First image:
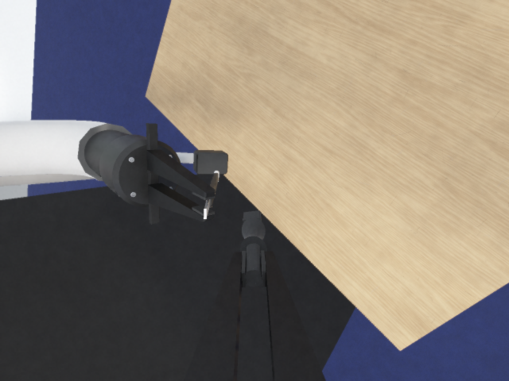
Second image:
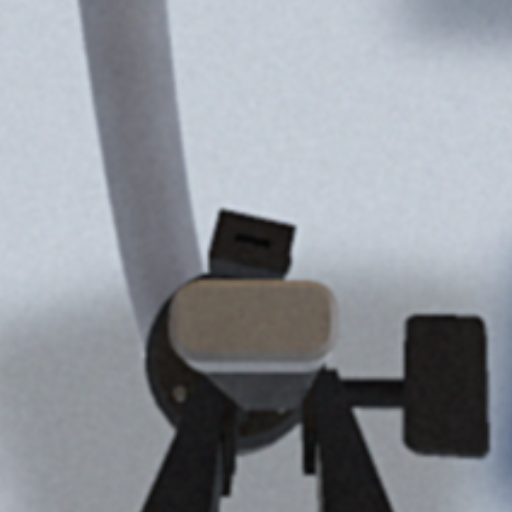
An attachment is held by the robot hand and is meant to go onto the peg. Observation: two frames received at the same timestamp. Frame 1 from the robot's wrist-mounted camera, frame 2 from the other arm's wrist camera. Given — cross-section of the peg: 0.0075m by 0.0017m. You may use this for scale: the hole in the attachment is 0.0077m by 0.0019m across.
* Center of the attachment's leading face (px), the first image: (253,222)
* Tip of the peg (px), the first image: (205,214)
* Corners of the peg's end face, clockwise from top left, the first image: (204,208), (206,208), (206,219), (203,219)
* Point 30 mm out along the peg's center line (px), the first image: (198,234)
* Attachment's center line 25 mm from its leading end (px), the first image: (253,242)
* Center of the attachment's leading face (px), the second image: (252,240)
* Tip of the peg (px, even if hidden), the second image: (271,401)
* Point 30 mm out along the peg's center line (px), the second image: (272,408)
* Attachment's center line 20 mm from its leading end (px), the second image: (249,266)
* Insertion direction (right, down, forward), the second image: [0.00, -0.32, -0.95]
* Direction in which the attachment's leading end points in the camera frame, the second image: [0.07, -0.37, -0.92]
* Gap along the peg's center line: 1.0 mm
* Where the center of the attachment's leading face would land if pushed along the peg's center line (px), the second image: (252,239)
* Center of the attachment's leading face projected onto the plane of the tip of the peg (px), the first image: (253,221)

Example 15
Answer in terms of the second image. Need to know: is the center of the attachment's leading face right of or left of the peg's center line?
Left

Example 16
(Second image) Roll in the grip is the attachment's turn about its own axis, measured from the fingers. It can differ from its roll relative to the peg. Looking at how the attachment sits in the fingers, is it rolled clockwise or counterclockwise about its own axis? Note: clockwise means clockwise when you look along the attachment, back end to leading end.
Counterclockwise

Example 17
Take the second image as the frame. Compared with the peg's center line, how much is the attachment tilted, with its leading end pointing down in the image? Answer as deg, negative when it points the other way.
-3.4

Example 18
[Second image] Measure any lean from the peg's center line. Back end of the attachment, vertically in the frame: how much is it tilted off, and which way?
3.4°, down

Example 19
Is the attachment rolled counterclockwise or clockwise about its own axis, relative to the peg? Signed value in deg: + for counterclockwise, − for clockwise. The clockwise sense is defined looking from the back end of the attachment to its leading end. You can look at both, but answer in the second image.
+12.2

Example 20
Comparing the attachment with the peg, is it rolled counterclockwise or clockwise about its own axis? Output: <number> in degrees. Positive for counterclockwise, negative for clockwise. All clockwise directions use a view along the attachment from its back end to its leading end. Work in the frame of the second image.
+12.2

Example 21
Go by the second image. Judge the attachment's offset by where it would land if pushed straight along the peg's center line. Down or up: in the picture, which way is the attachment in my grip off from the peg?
up

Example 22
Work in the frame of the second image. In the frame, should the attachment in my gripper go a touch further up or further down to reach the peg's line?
down

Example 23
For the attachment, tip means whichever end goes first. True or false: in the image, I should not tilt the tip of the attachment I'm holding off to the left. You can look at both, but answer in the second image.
False
